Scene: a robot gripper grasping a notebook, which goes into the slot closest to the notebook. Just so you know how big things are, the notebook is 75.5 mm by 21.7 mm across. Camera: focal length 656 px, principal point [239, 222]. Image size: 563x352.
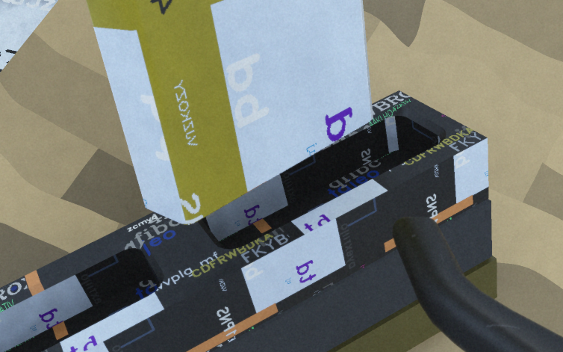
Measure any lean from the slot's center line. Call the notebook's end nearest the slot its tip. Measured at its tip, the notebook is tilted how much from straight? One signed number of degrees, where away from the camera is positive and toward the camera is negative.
-9°

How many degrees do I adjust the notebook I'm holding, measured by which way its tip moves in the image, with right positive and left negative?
4°

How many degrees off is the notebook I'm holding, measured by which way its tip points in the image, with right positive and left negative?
-4°

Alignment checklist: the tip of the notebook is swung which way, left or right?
left

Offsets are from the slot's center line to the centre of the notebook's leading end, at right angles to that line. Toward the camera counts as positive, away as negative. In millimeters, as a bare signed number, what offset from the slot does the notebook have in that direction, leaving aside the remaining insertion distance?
11.4

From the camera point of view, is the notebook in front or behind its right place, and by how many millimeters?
In front, 11.4 mm

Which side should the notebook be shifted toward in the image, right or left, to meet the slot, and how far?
Right, 15.2 mm

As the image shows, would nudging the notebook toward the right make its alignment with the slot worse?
No

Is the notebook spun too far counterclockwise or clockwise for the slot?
Counterclockwise
